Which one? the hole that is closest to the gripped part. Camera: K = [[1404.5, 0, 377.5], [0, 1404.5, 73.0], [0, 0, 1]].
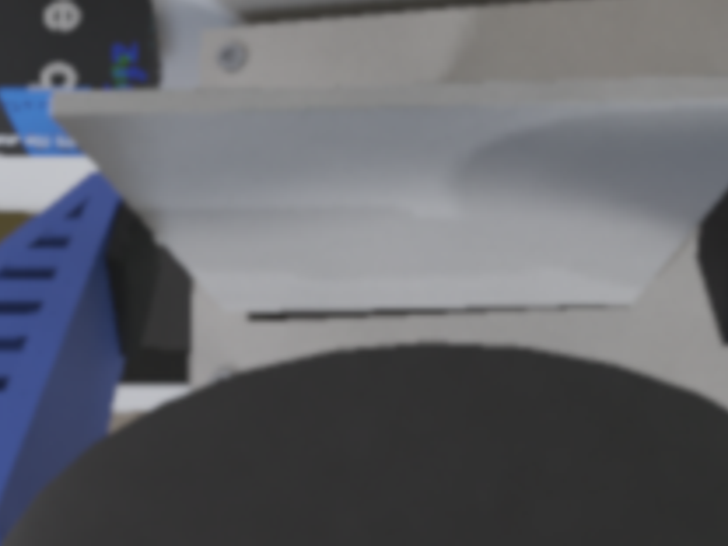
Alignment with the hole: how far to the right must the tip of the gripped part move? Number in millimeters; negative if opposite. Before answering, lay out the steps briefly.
Leading end at [427, 300], hole at [433, 305]
Gap along the axis ≈ 11.5 mm
Pushed straight in, it lands at [440, 313]
Its miss has a component of 6.1 px to the right
Scale that way ≈ 6.67 px/mm
Offset = 6.1 / 6.67 = 0.9 mm
So: -0.9
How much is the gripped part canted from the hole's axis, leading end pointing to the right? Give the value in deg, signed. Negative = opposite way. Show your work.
Leading end at [427, 300]
50 mm back along its center line: [425, 224]
If it were straight, that would be at [350, 227]
The difference has a component of 73.4 px to the right
At about 9.18 px/mm, that's 73.4 / 9.18 = 8.0 mm
Its rear end leans asin(8.0 / 50) = 9° that way, so its leading end points to the left
So: -9
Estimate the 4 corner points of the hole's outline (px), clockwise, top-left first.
[247, 305], [629, 288], [630, 306], [247, 322]
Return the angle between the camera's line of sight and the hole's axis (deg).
13
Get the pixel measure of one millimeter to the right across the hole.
6.7
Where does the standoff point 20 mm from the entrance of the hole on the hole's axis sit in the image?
[410, 283]
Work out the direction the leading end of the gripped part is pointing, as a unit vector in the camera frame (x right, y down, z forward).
[0.04, 0.32, 0.95]
